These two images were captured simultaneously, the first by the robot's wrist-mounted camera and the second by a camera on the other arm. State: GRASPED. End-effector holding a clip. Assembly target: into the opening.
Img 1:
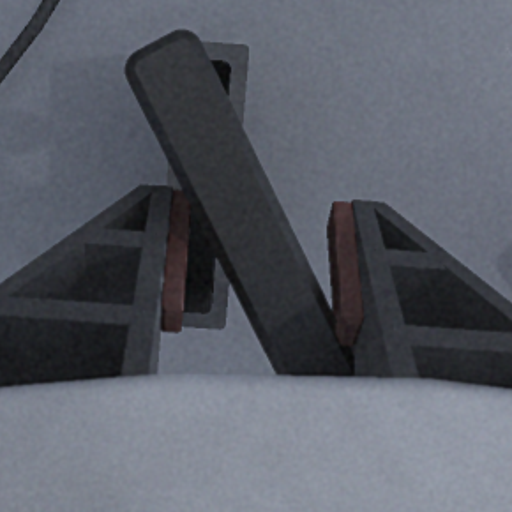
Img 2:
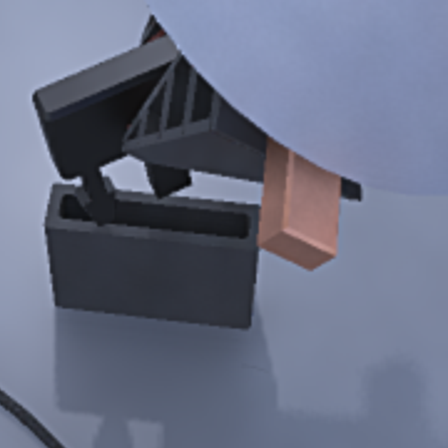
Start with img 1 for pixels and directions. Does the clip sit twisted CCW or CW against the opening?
It sits twisted 31° CCW.

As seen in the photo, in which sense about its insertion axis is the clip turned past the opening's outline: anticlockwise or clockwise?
anticlockwise

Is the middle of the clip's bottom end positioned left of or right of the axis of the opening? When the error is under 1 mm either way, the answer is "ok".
Right

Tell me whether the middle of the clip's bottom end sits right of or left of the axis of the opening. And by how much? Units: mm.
3.7 mm right

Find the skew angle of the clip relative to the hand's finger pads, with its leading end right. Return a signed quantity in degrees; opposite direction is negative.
-1

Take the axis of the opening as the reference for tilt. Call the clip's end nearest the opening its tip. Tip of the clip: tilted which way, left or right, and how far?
2° to the left

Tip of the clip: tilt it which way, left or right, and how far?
2° to the right

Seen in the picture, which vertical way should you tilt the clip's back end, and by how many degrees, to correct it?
Down, 8°

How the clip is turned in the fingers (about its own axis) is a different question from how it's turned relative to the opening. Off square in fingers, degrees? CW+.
-31°

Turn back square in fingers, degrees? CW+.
+31°

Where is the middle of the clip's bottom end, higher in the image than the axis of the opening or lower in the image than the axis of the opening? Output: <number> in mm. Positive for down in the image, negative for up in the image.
+2.9

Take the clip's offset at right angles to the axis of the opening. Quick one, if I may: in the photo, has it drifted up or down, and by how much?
Down, 2.9 mm
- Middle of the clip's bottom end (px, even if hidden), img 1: [229, 218]
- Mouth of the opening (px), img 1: [201, 192]
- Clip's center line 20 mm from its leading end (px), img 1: [239, 225]
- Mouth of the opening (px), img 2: [153, 216]
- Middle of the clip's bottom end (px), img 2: [170, 185]
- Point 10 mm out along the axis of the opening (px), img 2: [153, 185]
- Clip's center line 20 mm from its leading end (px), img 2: [156, 117]
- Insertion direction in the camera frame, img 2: [0.04, 0.57, 0.82]
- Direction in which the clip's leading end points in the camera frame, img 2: [0.17, 0.60, 0.78]
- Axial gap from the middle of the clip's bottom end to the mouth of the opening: 4.8 mm
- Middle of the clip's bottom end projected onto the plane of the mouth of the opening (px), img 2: [170, 199]
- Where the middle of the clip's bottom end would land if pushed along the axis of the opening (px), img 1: [228, 213]
